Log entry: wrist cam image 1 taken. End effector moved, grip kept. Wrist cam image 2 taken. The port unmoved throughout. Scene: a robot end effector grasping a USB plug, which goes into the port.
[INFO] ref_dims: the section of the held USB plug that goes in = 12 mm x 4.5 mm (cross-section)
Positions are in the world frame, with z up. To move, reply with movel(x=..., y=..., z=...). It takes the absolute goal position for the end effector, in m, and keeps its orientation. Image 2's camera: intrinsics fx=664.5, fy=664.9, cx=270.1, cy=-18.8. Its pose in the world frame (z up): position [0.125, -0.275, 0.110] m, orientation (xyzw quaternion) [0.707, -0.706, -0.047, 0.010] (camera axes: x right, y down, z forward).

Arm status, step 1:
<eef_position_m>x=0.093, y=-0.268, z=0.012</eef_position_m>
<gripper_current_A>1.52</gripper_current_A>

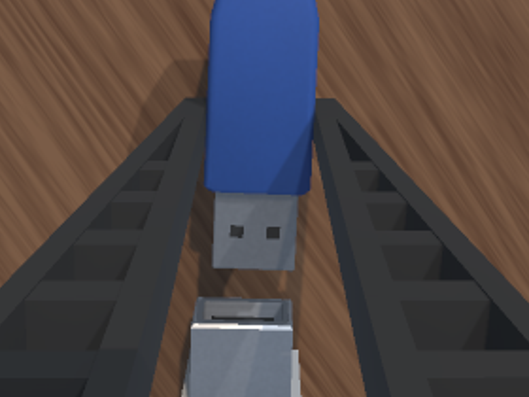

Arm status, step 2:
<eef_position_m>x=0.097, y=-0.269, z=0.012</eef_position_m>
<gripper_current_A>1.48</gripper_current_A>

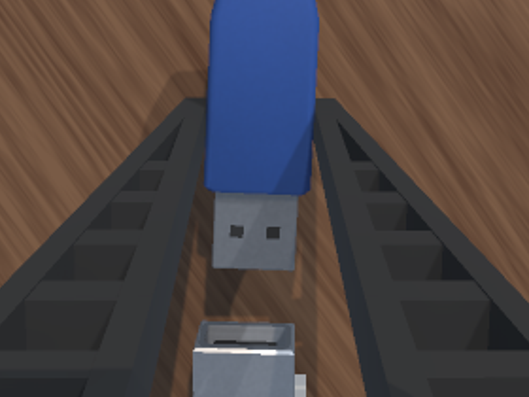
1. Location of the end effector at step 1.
x=0.093, y=-0.268, z=0.012

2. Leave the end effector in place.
movel(x=0.097, y=-0.269, z=0.012)
